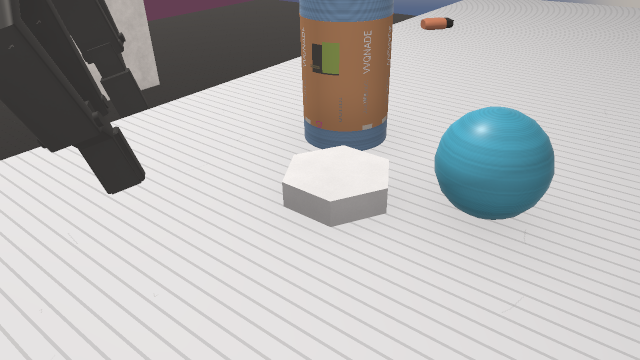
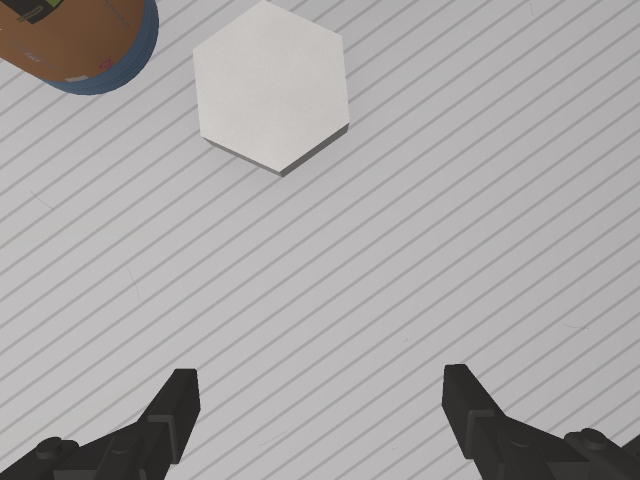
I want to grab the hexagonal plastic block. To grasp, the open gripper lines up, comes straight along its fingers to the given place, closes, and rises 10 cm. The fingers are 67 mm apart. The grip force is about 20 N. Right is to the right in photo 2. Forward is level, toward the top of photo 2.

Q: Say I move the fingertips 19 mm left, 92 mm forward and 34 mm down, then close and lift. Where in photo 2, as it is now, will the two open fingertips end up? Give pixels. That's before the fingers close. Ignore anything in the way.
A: [172, 95] and [361, 92]

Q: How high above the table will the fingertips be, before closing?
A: 20 mm

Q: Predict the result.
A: The fingers miss it, and close on air.

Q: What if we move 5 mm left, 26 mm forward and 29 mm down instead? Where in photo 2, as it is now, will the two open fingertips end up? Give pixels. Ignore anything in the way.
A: [209, 282] and [404, 279]

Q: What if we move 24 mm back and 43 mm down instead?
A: [231, 412] and [408, 409]

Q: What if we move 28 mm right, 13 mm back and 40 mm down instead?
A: [306, 384] and [487, 381]
